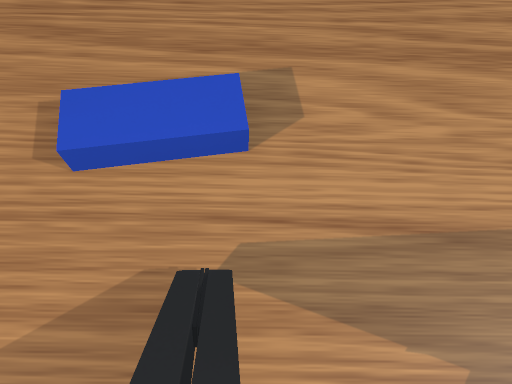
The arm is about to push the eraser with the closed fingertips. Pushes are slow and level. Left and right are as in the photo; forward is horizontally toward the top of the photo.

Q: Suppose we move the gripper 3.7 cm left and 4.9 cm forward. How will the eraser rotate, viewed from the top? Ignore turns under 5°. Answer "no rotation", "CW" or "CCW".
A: CW
